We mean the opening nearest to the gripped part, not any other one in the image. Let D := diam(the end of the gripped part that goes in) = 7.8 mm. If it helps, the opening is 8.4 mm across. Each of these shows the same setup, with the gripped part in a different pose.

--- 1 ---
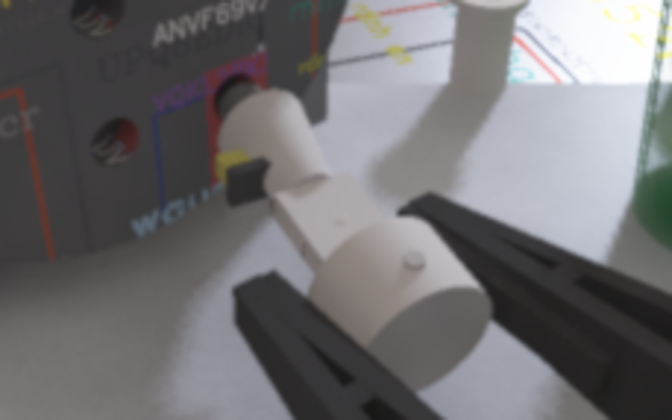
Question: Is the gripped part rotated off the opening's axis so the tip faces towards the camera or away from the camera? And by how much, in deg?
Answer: Away, 2 degrees

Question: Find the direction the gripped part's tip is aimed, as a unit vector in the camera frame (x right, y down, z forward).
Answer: [-0.48, -0.67, 0.56]

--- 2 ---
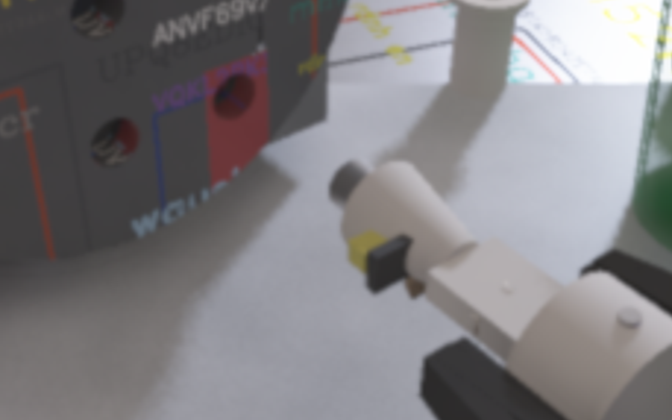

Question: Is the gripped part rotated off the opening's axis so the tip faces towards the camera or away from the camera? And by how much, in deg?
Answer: 0 degrees

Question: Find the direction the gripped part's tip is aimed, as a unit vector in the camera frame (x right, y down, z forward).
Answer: [-0.62, -0.54, 0.56]

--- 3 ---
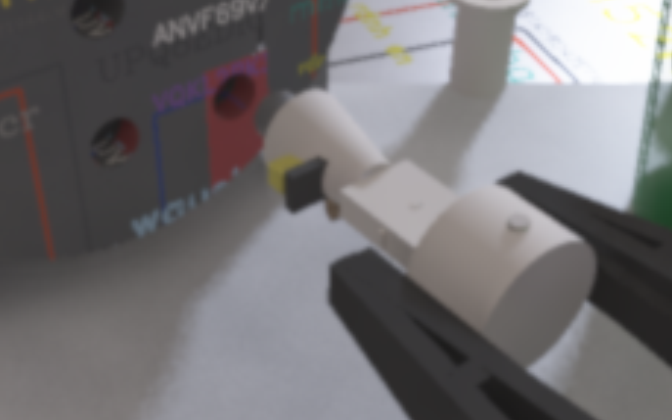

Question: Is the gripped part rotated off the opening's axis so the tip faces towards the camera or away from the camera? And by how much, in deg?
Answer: 0 degrees

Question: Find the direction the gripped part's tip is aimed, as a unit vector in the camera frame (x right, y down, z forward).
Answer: [-0.62, -0.54, 0.56]

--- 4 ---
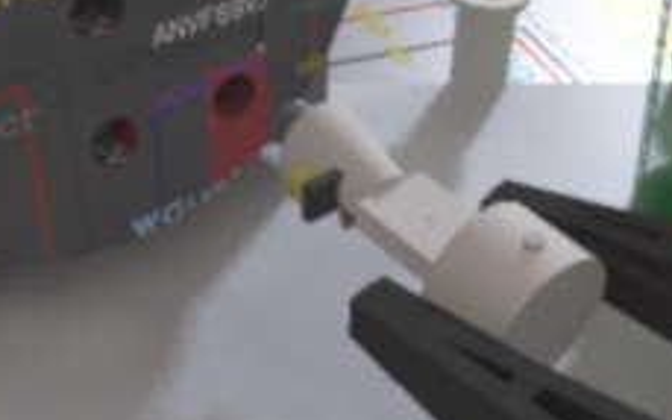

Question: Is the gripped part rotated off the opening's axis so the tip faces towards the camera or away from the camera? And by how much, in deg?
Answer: Towards, 2 degrees

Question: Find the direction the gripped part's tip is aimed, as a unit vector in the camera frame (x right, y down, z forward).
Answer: [-0.63, -0.56, 0.53]
